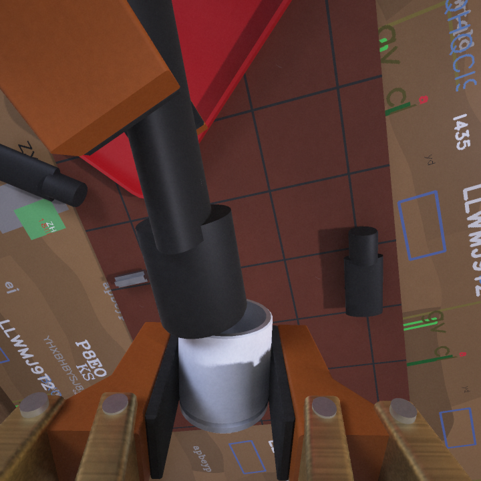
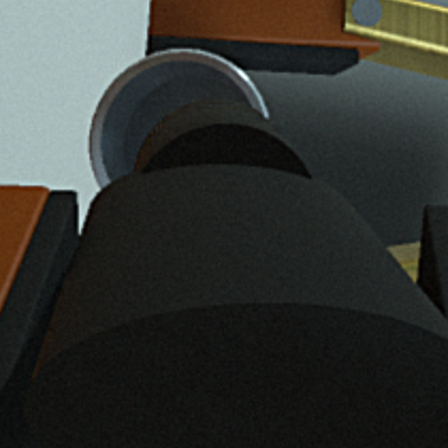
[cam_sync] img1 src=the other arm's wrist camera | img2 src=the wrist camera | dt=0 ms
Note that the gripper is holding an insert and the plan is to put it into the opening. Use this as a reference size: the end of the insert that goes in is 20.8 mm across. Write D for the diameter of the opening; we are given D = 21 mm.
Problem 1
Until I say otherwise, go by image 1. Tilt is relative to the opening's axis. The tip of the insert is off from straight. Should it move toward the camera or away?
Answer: toward
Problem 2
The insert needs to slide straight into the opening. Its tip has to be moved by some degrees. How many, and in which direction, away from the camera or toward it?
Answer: 6 degrees, toward the camera.
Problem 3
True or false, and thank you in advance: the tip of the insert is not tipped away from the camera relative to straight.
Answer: False
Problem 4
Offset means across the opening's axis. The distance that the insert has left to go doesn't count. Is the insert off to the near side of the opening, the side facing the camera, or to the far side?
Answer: near
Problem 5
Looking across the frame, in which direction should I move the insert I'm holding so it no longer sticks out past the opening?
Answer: To the right.
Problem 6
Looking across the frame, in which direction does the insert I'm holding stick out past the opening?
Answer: To the left.
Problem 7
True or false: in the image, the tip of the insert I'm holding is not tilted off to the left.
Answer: True
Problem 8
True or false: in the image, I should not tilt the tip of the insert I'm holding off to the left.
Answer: False
